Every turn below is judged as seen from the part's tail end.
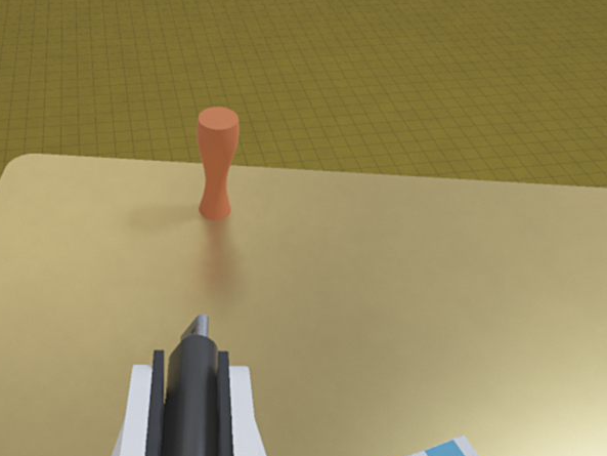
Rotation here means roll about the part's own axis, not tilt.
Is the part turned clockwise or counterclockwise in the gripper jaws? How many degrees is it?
clockwise, 31 degrees
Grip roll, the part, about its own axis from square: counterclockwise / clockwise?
clockwise
